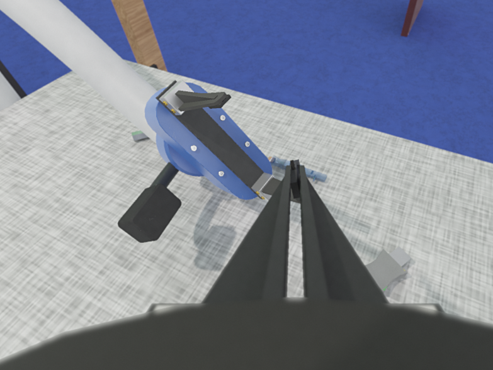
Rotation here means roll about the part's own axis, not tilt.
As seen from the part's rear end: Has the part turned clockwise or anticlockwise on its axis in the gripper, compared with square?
Anticlockwise

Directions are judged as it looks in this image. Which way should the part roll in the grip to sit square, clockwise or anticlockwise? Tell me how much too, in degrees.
Clockwise, 12°

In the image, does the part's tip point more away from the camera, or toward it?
Away
